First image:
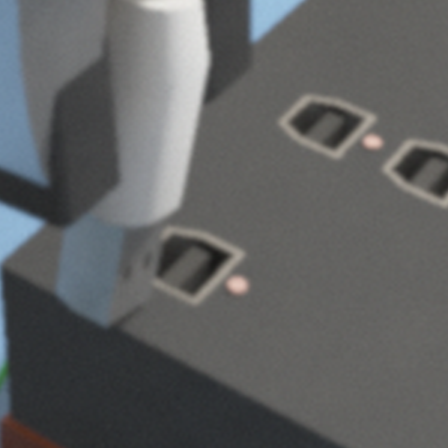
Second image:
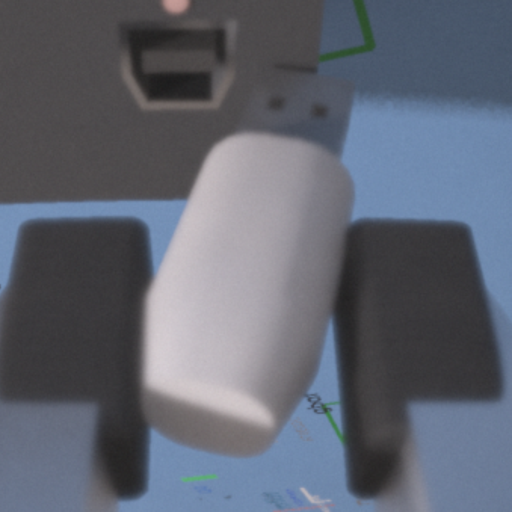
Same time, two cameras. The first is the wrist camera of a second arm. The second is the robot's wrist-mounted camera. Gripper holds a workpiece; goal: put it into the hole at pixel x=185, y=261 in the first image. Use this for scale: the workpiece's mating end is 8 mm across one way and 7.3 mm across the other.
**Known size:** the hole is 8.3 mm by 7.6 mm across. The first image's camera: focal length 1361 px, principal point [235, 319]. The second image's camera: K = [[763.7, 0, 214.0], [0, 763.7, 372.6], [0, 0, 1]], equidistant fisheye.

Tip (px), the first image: [100, 299]
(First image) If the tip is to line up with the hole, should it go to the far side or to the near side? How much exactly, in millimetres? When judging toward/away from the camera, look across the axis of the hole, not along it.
Far side, 7.6 mm
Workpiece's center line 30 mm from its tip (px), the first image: [147, 25]
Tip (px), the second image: [306, 105]
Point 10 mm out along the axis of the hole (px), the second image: [173, 132]
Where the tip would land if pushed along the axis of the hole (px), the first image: [100, 309]
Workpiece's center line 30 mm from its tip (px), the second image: [221, 375]
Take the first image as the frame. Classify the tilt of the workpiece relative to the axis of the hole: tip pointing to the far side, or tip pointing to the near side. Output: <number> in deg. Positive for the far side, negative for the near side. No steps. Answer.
-12.7
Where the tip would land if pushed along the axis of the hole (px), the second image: [305, 96]
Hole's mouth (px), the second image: [178, 66]
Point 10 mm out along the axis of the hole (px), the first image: [189, 191]
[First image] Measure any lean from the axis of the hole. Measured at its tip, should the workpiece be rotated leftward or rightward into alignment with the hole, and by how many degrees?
Rightward, 7.8°
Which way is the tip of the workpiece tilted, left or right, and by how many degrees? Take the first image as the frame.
Left, 7.8 degrees
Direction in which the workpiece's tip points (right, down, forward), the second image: [0.26, -0.79, 0.55]
